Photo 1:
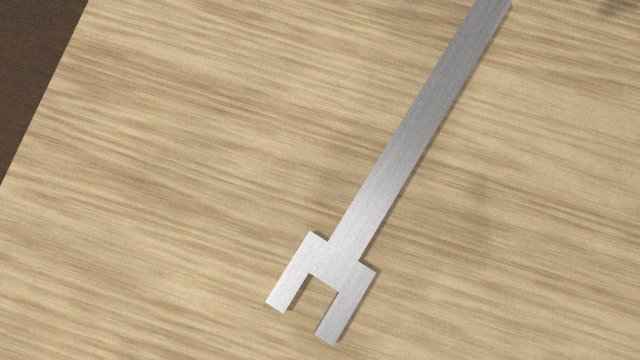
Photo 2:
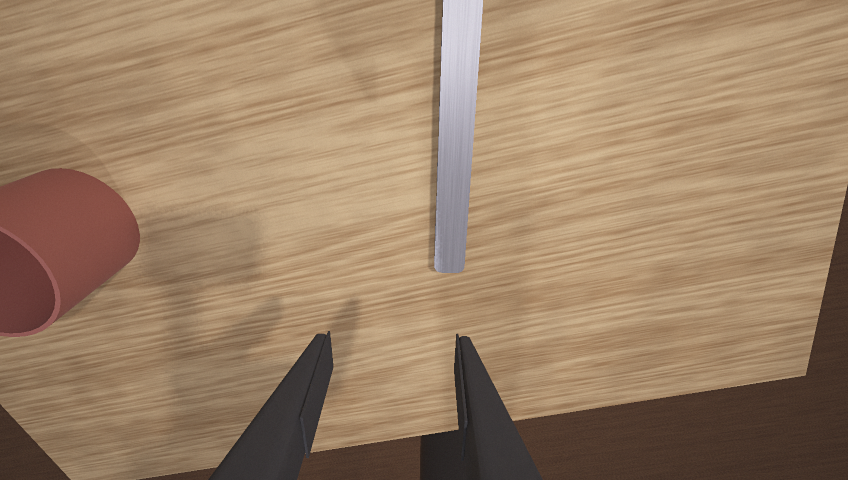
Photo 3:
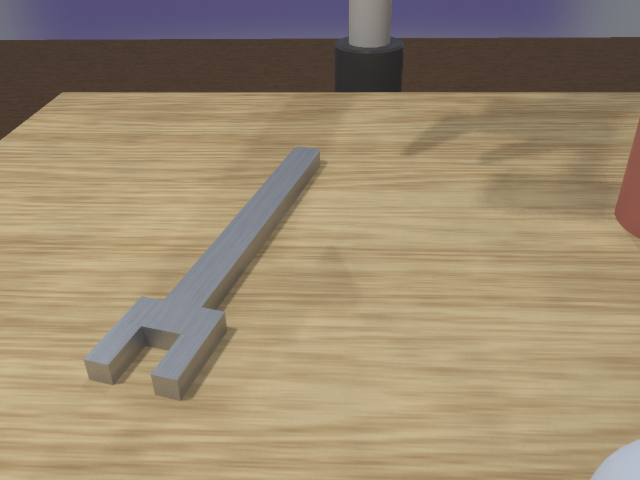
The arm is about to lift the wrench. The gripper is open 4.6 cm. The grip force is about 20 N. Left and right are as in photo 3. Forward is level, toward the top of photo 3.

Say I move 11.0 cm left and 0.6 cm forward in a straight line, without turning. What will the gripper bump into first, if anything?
Nothing
